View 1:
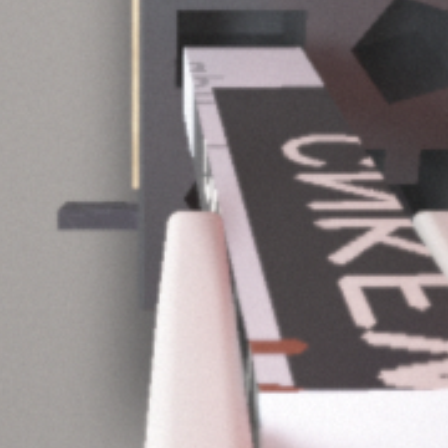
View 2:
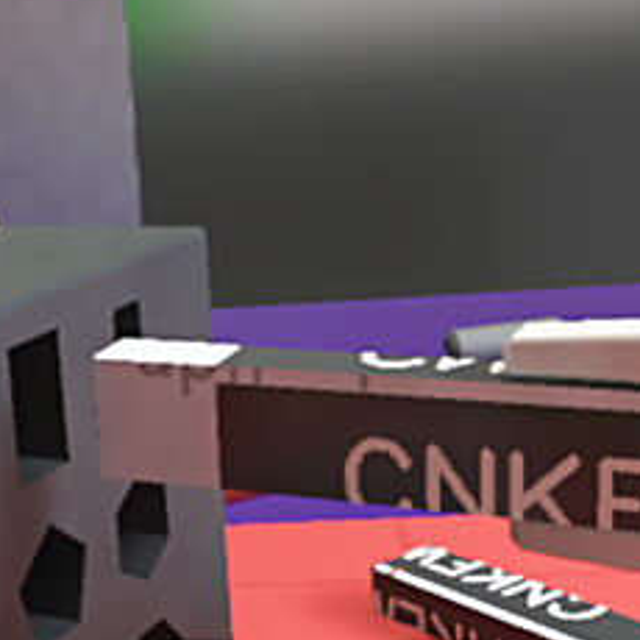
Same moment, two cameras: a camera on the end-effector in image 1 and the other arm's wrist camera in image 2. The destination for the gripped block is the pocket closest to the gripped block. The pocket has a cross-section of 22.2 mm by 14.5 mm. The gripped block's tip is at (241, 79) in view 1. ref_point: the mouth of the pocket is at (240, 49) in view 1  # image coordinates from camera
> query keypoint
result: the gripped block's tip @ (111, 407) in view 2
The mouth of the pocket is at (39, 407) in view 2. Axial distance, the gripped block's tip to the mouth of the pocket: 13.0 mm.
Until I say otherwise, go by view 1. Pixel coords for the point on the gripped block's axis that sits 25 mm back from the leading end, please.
(264, 138)
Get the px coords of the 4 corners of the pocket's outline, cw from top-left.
(176, 9), (307, 10), (302, 89), (175, 88)
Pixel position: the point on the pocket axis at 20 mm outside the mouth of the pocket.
(252, 98)
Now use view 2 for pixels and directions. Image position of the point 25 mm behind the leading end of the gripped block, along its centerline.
(270, 419)
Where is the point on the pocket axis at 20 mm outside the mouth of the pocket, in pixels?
(152, 416)
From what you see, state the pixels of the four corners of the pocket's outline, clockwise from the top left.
(6, 348), (57, 326), (69, 461), (20, 490)
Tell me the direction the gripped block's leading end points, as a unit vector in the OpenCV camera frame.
[-0.89, -0.03, 0.46]
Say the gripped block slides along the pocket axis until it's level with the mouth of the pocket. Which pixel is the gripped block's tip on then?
(38, 401)
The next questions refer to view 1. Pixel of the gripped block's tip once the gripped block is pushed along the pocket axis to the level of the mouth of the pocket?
(234, 49)
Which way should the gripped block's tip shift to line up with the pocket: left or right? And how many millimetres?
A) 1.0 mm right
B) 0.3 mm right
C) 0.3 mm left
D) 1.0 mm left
A
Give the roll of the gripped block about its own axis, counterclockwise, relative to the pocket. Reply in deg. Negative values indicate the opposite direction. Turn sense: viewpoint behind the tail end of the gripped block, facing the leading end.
0
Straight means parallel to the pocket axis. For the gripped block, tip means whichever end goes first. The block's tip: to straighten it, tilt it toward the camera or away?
Toward, by 4°.
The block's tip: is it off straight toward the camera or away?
Away, by 4°.
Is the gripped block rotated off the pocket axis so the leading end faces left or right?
Left
